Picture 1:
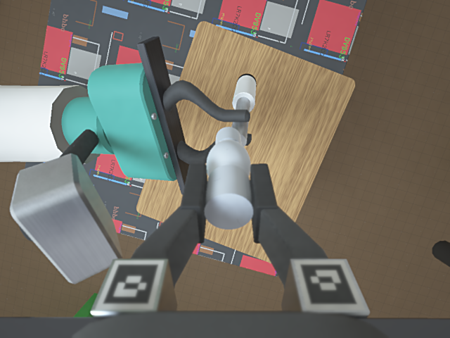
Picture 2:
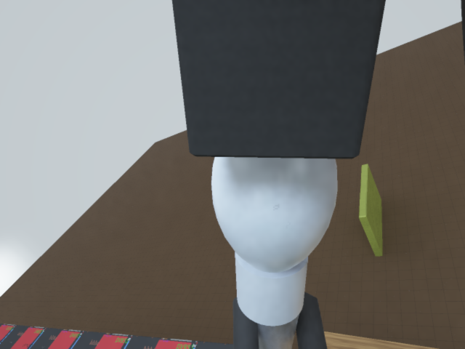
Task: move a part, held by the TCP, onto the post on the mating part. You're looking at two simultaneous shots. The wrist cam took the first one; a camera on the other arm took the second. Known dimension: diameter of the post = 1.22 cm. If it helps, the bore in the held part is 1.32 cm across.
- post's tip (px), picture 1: (237, 141)
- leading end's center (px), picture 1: (228, 138)
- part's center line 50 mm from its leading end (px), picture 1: (228, 182)
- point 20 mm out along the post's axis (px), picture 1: (235, 158)
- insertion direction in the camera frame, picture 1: [0.12, -0.60, 0.79]
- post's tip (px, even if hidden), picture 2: (282, 282)
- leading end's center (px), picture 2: (269, 297)
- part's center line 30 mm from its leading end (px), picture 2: (272, 199)
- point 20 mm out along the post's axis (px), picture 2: (290, 231)
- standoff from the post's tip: 2 mm
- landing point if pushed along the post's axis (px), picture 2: (269, 301)
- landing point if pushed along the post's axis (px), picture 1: (228, 136)
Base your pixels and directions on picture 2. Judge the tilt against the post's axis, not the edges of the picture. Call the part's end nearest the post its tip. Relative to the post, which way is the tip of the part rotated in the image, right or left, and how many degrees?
Right, 4 degrees
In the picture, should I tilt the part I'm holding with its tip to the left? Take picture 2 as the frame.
Yes
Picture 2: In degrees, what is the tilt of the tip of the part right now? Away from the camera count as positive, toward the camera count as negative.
-6°
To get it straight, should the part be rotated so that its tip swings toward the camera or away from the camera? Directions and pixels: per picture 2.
Away from the camera
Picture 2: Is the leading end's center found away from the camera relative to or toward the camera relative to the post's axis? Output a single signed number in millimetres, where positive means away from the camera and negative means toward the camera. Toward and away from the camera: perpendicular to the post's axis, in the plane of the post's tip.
-6
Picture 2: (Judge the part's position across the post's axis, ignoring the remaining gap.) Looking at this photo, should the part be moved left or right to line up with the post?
It should be moved right.
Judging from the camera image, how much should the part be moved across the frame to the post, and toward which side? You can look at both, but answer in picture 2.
3 mm toward the right
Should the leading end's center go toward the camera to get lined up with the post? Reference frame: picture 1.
no
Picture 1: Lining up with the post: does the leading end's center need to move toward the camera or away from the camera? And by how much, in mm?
away, 2 mm
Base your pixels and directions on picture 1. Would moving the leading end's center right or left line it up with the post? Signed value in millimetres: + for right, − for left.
7
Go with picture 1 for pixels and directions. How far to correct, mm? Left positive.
-7 mm
